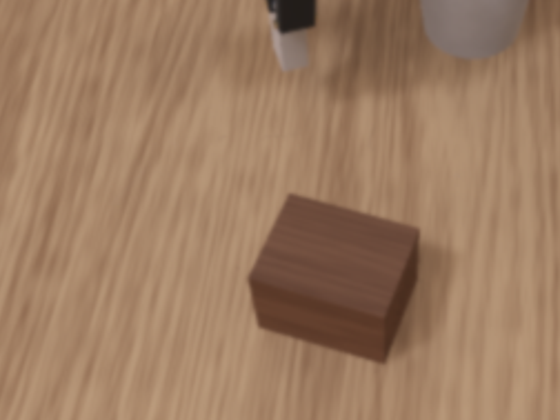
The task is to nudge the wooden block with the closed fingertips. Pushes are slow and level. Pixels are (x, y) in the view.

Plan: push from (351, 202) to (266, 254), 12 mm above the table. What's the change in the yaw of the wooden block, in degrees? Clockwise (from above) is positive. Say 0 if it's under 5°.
-39
